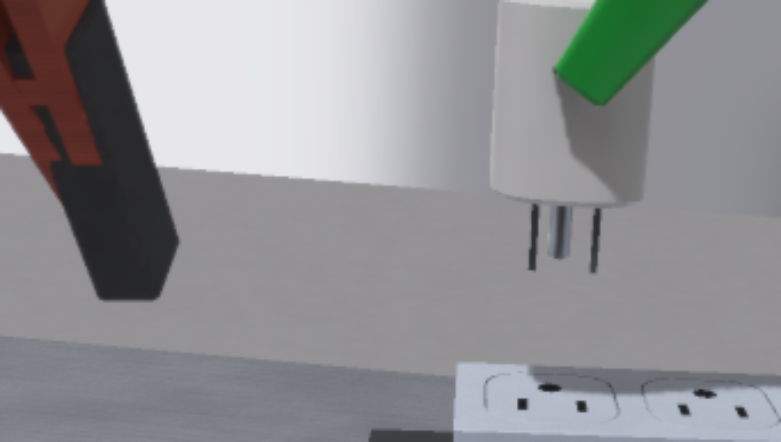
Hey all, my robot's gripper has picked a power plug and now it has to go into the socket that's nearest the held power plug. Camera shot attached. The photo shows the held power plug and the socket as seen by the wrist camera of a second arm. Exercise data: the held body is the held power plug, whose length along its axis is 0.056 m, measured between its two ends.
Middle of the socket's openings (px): x=551, y=397
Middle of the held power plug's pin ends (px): x=560, y=263
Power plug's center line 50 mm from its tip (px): x=575, y=26
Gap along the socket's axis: 30 mm
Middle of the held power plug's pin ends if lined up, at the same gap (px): x=560, y=263
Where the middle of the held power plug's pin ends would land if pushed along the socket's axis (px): x=551, y=397
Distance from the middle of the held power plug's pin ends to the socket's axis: 0 mm
